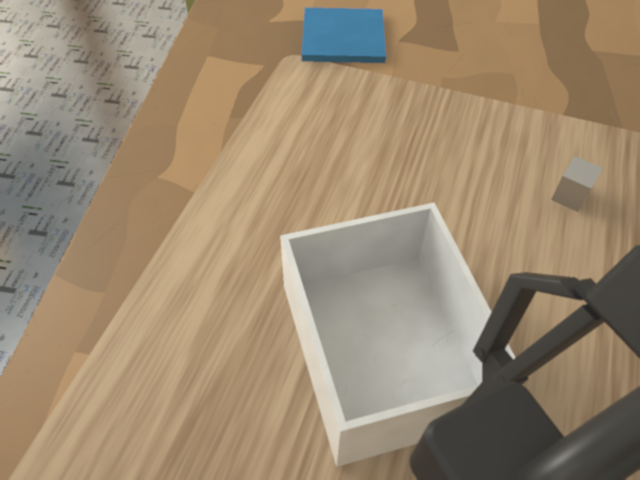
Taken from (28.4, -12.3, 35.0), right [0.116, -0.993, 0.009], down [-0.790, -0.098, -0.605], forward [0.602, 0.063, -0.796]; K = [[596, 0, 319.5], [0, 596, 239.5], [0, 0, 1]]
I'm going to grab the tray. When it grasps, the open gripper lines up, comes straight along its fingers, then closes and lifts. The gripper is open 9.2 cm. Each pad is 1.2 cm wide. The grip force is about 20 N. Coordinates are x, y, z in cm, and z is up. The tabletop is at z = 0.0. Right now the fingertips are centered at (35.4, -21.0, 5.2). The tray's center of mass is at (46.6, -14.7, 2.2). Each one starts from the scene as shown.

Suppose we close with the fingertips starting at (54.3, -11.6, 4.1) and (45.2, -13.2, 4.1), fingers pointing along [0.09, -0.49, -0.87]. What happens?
It's held firmly, and lifts cleanly.

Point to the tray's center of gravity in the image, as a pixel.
(387, 331)

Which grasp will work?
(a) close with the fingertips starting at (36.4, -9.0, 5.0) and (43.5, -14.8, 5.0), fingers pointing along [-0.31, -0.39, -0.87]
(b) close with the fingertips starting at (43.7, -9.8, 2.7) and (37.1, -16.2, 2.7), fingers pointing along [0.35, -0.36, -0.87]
(a)

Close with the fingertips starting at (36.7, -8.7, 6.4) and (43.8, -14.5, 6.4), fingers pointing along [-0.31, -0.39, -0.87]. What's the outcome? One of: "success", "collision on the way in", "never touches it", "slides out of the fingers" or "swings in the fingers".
never touches it

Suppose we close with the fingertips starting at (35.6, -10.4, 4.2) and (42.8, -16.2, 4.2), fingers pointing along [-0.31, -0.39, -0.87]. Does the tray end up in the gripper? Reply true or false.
true

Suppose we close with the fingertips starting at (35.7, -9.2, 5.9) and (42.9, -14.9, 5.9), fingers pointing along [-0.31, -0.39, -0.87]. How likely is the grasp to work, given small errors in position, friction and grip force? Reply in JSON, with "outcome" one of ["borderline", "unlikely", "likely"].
{"outcome": "borderline"}

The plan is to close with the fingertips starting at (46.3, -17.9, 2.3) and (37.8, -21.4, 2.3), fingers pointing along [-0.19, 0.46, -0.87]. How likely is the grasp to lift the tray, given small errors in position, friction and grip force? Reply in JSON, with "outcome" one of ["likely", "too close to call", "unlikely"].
{"outcome": "unlikely"}

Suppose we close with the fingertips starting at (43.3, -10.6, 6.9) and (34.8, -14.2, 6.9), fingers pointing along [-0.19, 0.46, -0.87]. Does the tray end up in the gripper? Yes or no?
No

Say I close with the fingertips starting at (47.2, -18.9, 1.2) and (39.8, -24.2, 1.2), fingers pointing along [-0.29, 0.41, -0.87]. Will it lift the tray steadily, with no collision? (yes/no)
no
